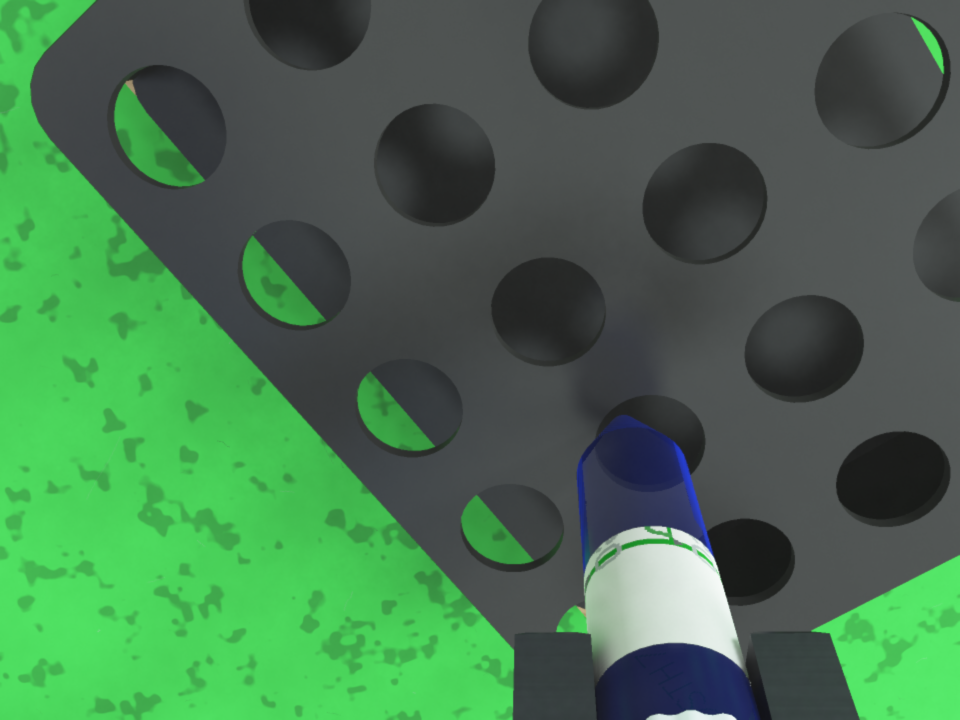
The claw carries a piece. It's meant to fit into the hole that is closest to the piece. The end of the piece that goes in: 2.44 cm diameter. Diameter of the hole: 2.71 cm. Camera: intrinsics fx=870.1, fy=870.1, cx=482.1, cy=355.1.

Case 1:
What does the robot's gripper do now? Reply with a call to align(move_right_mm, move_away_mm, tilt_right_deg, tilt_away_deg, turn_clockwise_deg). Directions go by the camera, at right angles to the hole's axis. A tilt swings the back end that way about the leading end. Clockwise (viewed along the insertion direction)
align(5.4, 7.1, 0, -3, 0)
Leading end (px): x=623, y=425
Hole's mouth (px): x=649, y=444
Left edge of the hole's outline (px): x=595, y=454
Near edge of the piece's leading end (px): x=620, y=415
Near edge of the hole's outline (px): x=640, y=396
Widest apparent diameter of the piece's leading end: 25 px
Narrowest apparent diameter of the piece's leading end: 22 px
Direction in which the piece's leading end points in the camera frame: [0.06, -0.42, 0.90]
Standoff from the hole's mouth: 1.3 mm
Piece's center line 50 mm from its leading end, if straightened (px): x=644, y=543
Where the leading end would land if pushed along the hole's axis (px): x=622, y=423
